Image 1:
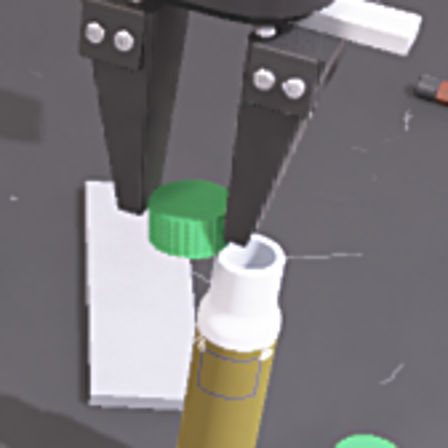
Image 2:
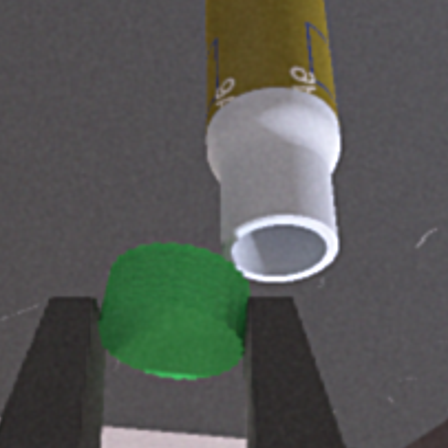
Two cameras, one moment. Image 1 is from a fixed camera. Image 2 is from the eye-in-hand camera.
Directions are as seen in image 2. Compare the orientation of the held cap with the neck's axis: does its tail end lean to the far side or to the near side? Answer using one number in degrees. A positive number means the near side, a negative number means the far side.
3
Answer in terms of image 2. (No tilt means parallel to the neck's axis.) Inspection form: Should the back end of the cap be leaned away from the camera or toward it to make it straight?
The back end should be leaned 3° away from the camera.
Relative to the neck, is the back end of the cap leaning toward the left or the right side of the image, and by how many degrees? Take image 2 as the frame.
Toward the left side, 7 degrees
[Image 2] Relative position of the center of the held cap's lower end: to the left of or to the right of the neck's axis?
Left
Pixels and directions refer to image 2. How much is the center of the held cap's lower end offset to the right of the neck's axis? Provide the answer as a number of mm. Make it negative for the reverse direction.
-17.2
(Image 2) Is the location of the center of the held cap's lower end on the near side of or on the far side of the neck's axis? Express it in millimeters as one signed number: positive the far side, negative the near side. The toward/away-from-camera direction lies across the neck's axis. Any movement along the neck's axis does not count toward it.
4.6
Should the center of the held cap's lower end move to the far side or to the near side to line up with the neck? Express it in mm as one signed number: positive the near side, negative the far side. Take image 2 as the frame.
4.6
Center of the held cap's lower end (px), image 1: (190, 236)
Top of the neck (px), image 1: (250, 253)
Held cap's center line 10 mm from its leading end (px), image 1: (190, 205)
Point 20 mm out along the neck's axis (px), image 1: (260, 196)
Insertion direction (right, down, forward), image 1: [-0.08, 0.72, 0.69]
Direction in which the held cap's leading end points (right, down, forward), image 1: [0.02, 0.78, 0.62]
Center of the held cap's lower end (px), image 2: (180, 286)
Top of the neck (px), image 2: (279, 251)
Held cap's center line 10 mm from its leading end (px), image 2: (171, 335)
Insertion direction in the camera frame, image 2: [0.00, -0.87, 0.49]
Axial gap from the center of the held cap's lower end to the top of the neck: 3.6 mm
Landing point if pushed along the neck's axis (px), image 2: (180, 268)
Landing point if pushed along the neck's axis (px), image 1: (188, 246)
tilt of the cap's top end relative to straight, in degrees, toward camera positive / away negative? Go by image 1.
-5°
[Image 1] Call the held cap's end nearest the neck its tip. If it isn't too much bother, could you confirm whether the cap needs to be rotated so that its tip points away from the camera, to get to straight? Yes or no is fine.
Yes
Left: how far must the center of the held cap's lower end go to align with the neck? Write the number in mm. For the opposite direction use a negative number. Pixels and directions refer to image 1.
-17.7
